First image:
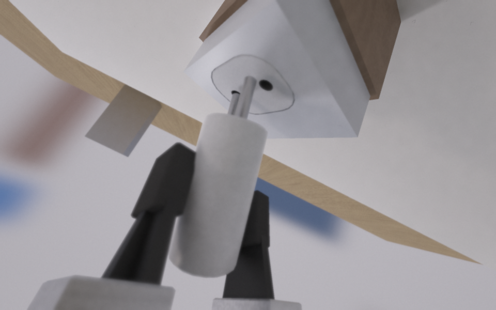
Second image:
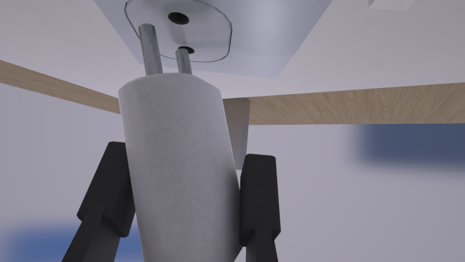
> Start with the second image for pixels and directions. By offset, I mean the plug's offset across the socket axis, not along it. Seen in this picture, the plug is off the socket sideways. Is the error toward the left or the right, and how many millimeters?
Toward the left, 5 mm

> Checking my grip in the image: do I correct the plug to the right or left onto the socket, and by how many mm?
Right, 5 mm

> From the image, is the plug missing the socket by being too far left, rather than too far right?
Yes

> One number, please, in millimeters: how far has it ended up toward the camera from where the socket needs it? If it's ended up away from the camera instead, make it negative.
+1 mm

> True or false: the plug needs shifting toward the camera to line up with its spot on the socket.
False

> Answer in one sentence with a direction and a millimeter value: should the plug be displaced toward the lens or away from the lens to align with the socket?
It should be displaced 1 mm away from the lens.

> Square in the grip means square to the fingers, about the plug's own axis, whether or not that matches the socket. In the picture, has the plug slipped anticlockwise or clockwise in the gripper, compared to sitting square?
anticlockwise

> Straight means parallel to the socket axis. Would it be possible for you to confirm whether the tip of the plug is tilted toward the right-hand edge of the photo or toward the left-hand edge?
It is tilted toward the left-hand edge.

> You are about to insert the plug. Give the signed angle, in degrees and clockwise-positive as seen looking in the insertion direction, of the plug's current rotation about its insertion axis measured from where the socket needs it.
-22°
